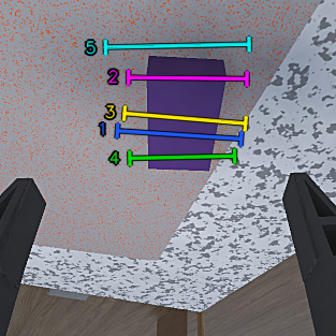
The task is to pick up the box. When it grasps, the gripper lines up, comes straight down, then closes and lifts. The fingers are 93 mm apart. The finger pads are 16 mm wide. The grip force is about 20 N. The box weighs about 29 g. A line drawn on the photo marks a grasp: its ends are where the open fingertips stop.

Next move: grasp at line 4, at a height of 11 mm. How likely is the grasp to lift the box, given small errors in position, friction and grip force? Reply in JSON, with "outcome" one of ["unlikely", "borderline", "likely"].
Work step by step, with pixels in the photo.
Open fingertips: (129, 158) and (234, 156)
Way in: clear.
The fingers overlap it by 11 mm from their tips.
Width at the pads: 53 mm
Once gripped, the pads press on it head-on.
Weight: about 29 g
Center of mass: (182, 119), 46 mm horizontally from the middle of where it's gripped
The pads can hold that.
Answer: {"outcome": "likely"}
